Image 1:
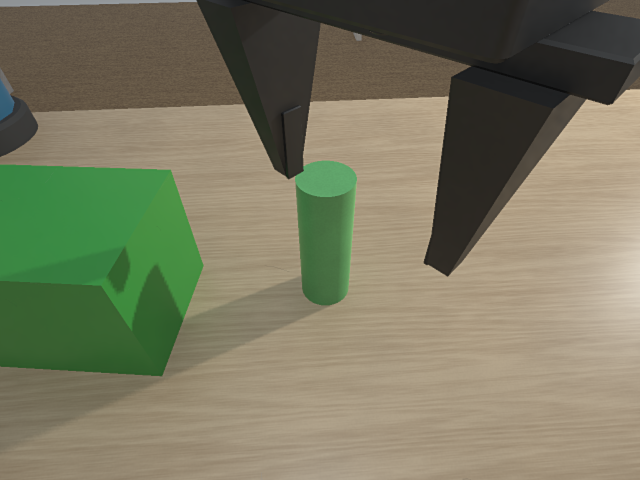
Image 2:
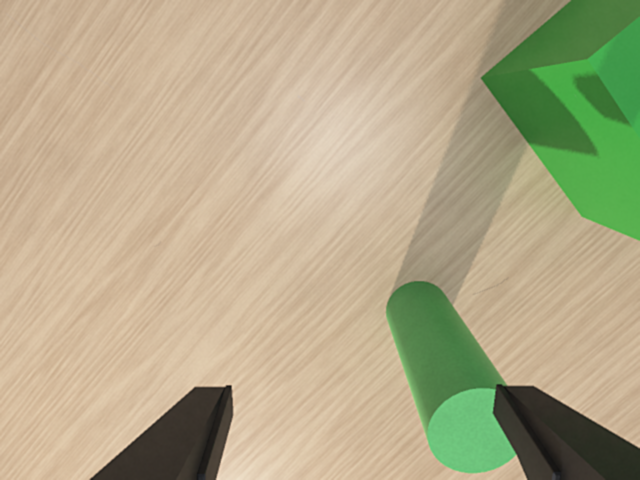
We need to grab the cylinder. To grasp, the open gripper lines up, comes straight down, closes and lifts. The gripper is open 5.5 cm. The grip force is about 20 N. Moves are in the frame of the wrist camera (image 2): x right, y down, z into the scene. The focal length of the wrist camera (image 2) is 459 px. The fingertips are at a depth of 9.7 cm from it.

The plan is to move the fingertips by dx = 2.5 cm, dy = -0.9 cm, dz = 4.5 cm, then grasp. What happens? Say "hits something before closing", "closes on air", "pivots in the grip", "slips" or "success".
success
